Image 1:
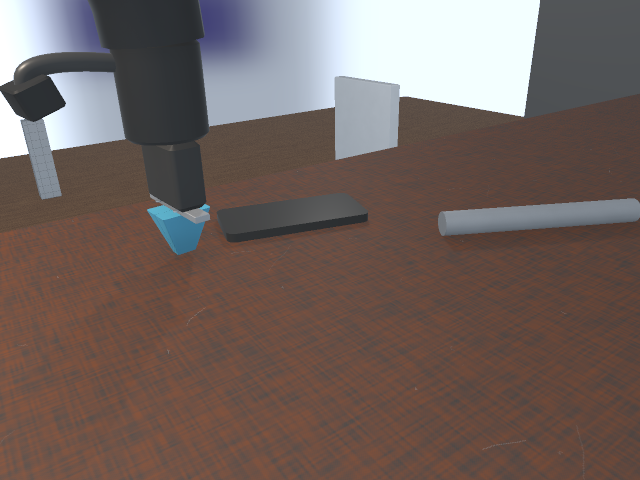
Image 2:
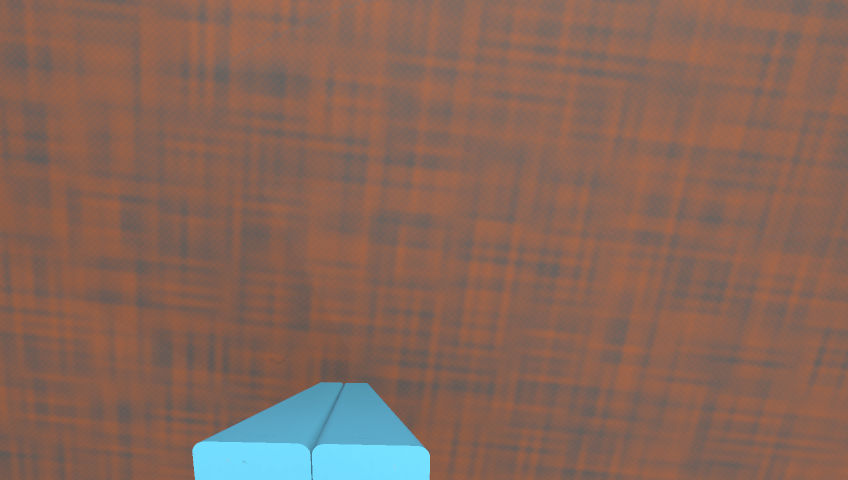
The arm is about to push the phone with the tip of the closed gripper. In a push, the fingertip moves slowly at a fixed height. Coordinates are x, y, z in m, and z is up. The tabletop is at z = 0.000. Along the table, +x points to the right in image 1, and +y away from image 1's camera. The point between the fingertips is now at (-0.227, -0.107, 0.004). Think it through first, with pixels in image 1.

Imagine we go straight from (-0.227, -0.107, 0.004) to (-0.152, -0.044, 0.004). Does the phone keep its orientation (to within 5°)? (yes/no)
Center of mass: (292, 215)
Path: (184, 251) to (270, 223)
The line of the push goes through the center of mass.
That leaves almost no lever to turn it.
Answer: yes
